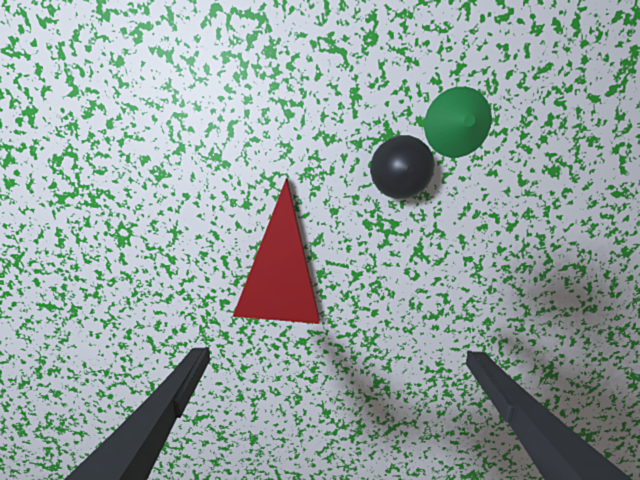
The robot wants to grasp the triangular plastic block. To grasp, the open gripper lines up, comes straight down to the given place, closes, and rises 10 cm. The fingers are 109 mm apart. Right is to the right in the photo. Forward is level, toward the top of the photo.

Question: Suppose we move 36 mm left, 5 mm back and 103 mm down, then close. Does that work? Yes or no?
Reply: Yes
